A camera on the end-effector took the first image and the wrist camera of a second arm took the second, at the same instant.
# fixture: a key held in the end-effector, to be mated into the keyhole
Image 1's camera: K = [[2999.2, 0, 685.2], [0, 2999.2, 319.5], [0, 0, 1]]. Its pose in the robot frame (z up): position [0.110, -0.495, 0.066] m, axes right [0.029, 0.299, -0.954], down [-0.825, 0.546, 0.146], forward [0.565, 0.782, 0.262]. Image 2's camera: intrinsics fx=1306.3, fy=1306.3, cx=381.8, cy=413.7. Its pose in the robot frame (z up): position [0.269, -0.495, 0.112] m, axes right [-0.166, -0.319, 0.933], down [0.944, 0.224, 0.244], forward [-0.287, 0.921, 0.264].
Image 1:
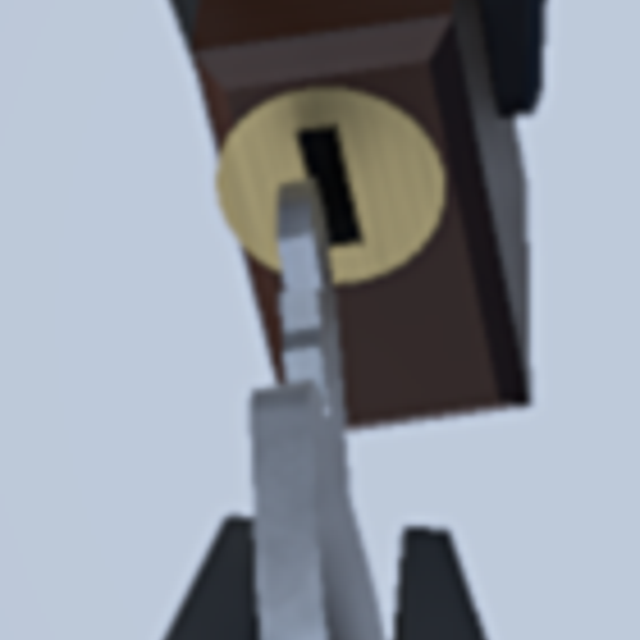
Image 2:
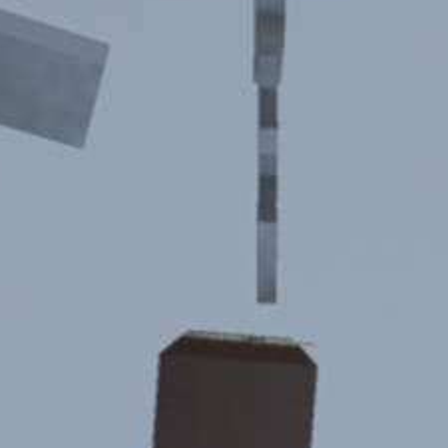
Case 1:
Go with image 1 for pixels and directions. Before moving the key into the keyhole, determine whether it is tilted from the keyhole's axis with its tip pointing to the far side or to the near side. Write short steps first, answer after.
Tip at (301, 196)
30 mm back along its center line: (325, 549)
If it were straight, that would be at (271, 497)
The difference has a component of 52.1 px to the far side
At about 14.84 px/mm, that's 52.1 / 14.84 = 3.5 mm
Its rear end leans asin(3.5 / 30) = 7° that way, so its tip points to the near side
So: near side

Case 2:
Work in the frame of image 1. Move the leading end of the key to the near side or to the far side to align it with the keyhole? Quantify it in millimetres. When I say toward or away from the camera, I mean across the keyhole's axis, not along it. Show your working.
Image 1: tip at (301, 196), keyhole at (330, 187)
Image 2: tip at (266, 302), keyhole at (252, 339)
Let g be the gap along the axis, d the offset away from image 1's camera, and s the offset to the right in image 1
s ≈ -1.7 mm
In image 1 it looks 0.7 mm out along the axis: 0.53 g + 0.85 d + 0.01 s = 0.7
In image 2 it looks 4.1 mm out along the axis: 1.0 g + 0.03 d + 0.01 s = 4.1
Solving: g = 4.2 mm, d = -1.8 mm
So: 1.8 mm to the far side

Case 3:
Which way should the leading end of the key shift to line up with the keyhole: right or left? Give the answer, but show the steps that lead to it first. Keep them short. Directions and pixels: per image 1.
Tip at (301, 196), keyhole at (330, 187)
Gap along the axis ≈ 4.2 mm
Pushed straight in, it lands at (304, 160)
Its miss has a component of 27.7 px left
Scale that way ≈ 16.19 px/mm
Offset = 27.7 / 16.19 = 1.7 mm
So: right

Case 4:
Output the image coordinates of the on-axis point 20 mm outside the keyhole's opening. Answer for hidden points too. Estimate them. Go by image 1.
(314, 372)

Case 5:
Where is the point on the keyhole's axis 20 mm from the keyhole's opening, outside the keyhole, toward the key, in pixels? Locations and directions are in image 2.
(266, 156)

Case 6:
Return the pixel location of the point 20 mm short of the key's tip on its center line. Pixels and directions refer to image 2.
(267, 120)

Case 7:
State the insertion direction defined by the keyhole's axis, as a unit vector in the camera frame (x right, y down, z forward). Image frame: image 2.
[-0.08, 0.99, 0.08]

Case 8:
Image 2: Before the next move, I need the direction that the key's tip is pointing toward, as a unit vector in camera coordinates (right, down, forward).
[0.00, 1.00, -0.05]

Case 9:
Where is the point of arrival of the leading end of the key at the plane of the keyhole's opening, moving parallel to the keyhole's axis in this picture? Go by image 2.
(263, 341)
